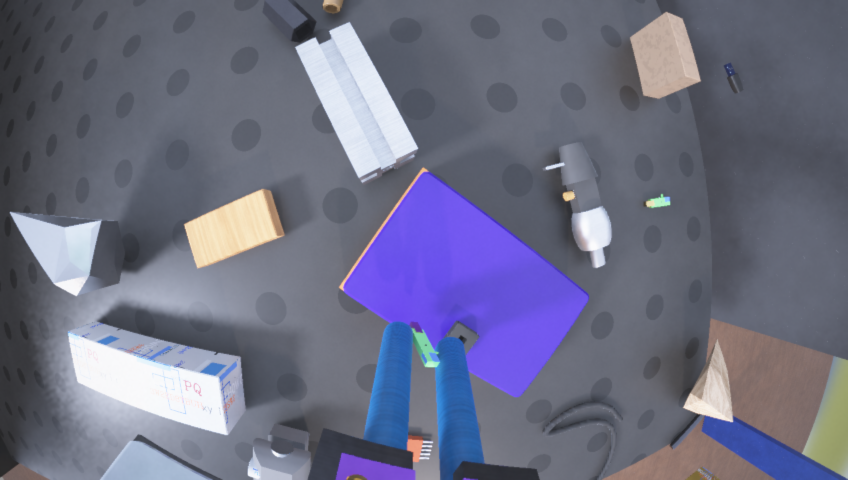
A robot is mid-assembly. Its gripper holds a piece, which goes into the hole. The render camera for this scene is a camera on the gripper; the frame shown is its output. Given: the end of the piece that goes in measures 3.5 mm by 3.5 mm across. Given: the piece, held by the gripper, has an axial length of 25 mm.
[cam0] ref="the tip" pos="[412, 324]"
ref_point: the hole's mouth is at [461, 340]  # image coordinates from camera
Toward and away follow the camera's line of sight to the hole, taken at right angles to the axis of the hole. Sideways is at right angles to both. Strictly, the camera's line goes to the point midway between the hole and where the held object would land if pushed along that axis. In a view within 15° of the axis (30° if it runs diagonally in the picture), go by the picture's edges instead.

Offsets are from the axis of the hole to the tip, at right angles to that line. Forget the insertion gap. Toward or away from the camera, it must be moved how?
Away from the camera
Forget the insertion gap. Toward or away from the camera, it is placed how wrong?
Too much toward the camera
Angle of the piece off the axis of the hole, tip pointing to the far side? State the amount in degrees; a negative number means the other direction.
-25
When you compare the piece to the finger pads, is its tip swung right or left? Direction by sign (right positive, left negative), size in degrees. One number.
-21
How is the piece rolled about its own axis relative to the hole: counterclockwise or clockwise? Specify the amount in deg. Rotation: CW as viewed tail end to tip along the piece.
Can't tell exactly from this view: somewhere between 7° counterclockwise and 41° counterclockwise. I'd look again from closer, or from another side.
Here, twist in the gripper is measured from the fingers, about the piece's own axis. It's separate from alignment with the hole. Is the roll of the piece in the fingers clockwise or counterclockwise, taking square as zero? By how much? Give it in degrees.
Can't tell exactly from this view: somewhere between 25° clockwise and 9° counterclockwise. I'd look again from closer, or from another side.
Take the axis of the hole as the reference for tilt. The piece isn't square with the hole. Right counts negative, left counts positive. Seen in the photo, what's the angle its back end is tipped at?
-4°
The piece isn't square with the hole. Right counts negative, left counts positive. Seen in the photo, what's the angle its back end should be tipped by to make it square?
4°
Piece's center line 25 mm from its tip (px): [432, 363]
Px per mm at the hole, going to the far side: 2.0
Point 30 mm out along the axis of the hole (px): [477, 366]
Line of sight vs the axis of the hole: 23°
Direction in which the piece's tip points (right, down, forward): [-0.32, -0.40, 0.86]
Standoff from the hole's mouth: 3.5 mm
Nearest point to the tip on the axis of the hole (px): [463, 343]
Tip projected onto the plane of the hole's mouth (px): [412, 322]
